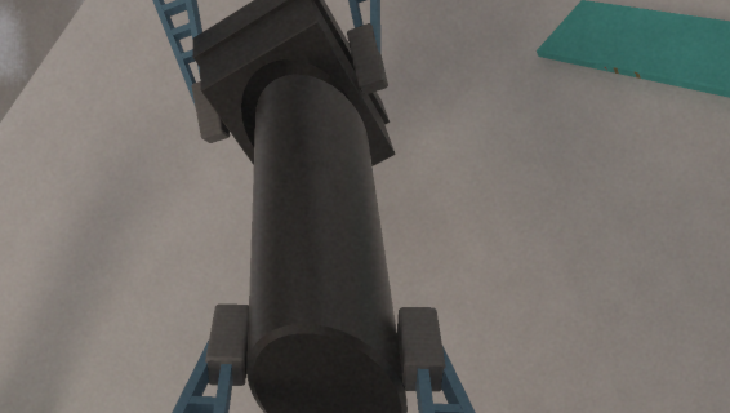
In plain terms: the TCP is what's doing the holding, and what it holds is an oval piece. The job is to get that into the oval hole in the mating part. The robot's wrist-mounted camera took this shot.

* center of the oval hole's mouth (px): (300, 123)
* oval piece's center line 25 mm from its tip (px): (315, 183)
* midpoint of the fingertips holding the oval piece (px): (323, 318)
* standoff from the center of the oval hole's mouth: 13 mm
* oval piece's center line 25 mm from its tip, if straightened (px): (323, 180)
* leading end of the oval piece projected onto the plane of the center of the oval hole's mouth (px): (307, 110)
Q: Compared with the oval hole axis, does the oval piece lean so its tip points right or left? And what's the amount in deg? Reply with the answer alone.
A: 5° right
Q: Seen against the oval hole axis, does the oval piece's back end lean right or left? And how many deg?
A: 5° left
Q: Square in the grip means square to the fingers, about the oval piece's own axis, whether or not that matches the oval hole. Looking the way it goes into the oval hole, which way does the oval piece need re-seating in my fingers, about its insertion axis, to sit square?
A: Clockwise
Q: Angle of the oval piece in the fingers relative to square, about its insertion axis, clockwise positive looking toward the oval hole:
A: -30°
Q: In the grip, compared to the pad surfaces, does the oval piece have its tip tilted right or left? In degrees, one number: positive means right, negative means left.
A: -3
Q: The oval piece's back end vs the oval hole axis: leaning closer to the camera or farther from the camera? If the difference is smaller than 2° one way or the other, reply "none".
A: none
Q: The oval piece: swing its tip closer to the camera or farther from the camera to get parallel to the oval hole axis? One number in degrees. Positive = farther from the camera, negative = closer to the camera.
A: 1
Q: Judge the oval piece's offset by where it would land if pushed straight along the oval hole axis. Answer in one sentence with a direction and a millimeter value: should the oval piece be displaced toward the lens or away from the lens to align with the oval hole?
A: It should be displaced 4 mm away from the lens.
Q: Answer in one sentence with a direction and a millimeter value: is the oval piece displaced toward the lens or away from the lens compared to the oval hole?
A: It is displaced 4 mm toward the lens.
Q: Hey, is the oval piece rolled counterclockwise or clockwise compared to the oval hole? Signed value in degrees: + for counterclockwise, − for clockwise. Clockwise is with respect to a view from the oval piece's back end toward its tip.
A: 2
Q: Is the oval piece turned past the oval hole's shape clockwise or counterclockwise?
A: counterclockwise
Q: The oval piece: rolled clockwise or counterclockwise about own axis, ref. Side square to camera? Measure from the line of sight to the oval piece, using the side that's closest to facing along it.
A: counterclockwise
